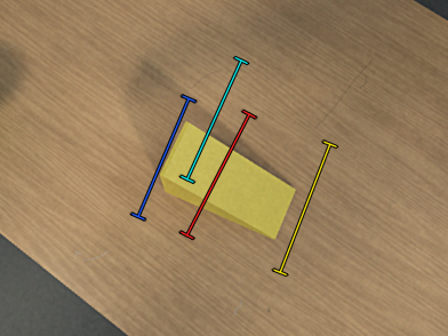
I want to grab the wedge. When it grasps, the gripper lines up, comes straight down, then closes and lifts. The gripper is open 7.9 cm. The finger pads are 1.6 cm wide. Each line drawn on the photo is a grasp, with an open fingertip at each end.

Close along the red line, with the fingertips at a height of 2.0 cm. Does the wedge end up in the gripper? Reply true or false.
true
